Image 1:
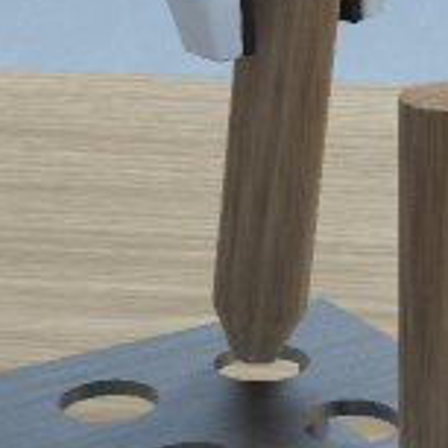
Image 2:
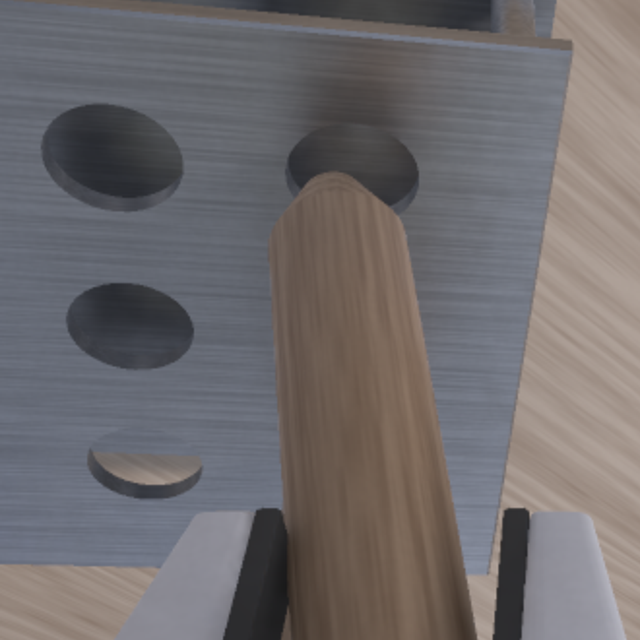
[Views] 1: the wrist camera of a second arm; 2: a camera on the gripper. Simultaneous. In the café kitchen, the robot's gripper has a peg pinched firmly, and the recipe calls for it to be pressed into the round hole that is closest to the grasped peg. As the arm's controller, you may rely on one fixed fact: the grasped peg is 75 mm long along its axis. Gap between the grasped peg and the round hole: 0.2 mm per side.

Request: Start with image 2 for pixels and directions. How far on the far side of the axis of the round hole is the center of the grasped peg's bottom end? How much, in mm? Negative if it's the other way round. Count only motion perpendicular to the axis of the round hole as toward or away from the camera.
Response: 2
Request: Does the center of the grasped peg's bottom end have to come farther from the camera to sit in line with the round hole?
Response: No
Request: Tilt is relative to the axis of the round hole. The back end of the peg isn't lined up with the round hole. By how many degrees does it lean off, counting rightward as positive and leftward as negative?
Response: +8°
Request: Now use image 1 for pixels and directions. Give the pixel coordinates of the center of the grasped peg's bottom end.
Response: (254, 358)
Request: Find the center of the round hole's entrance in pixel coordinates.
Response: (262, 361)
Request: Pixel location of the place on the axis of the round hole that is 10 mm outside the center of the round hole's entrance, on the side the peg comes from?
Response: (260, 301)
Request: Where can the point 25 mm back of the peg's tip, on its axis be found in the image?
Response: (270, 199)
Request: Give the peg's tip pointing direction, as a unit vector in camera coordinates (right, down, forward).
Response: [-0.12, 0.96, 0.27]
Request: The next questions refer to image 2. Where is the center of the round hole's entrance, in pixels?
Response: (352, 177)
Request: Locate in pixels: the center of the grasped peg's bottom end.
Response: (332, 194)
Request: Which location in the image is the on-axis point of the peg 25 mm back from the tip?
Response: (350, 352)
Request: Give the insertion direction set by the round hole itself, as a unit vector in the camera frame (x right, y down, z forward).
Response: [-0.08, -0.65, 0.76]
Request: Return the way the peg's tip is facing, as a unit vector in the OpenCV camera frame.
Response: [-0.23, -0.64, 0.73]
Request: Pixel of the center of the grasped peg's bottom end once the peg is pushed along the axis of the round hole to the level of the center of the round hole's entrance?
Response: (333, 185)
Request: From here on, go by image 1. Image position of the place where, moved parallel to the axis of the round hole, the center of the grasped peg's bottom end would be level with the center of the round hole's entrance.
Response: (254, 368)
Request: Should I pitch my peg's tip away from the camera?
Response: Yes.
